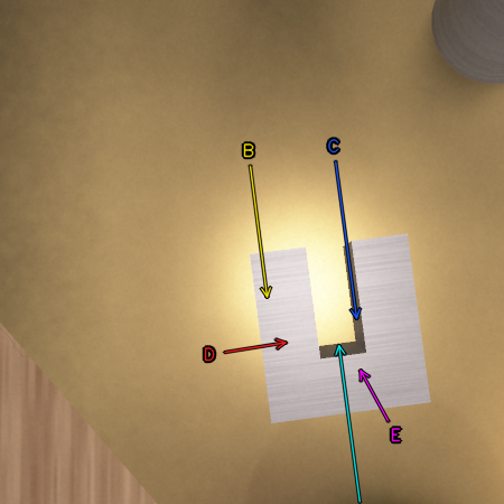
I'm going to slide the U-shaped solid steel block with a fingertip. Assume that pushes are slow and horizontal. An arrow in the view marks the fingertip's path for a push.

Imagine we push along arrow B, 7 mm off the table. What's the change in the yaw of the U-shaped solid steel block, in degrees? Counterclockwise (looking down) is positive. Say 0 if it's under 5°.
18
